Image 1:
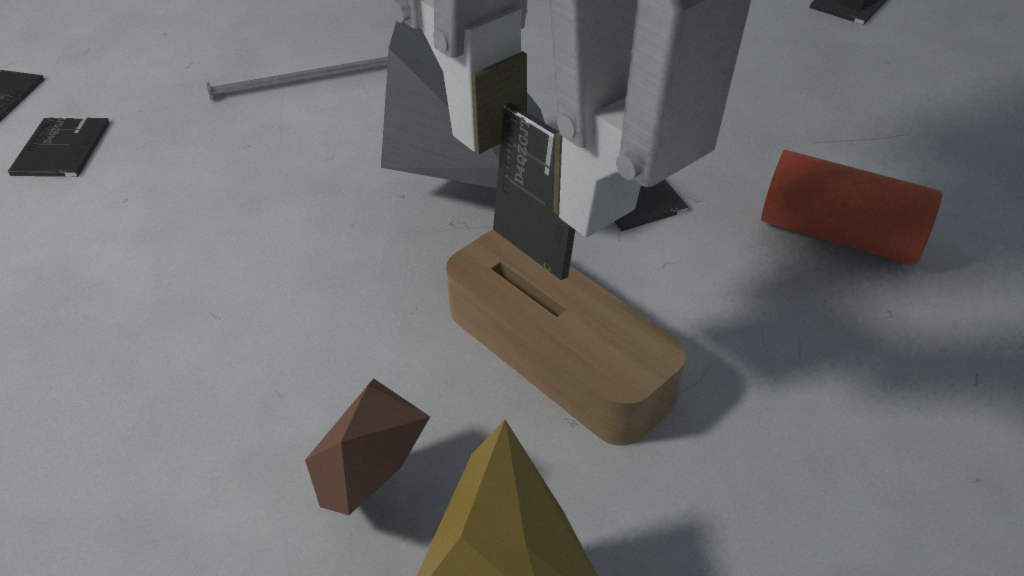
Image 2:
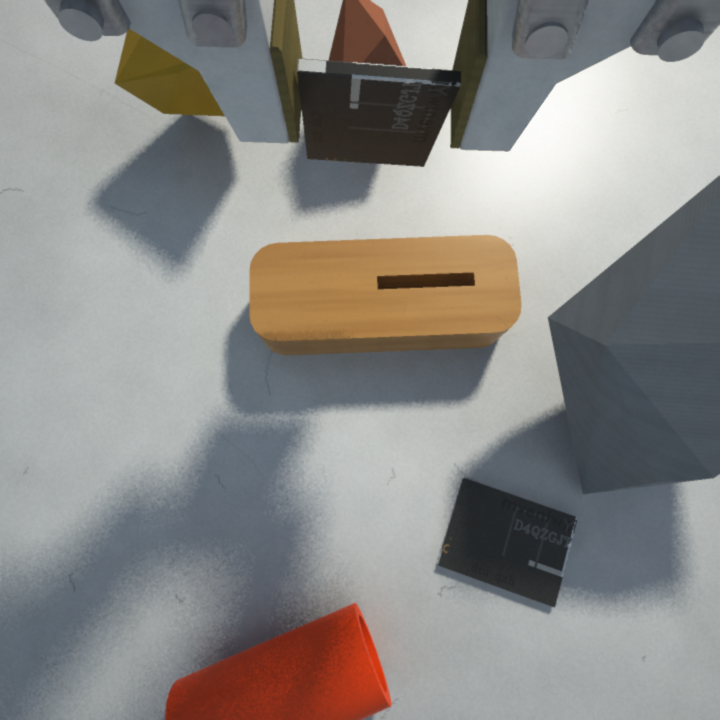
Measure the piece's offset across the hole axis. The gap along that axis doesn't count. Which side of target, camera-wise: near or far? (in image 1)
Near.
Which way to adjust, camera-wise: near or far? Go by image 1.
Far.
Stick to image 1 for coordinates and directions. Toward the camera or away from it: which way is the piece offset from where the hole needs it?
Toward
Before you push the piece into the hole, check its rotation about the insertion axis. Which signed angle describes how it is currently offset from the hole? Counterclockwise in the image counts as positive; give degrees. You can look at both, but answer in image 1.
-4.8°
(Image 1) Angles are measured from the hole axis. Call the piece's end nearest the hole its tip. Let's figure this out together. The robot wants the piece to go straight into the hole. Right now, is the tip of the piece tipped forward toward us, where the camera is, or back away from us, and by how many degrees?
Forward toward us, 9.3 degrees.
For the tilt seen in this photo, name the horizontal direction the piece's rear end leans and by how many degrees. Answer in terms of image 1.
Right, 5.5°
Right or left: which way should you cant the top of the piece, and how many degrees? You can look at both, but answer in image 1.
Left, 5.5 degrees
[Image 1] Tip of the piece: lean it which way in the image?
Right
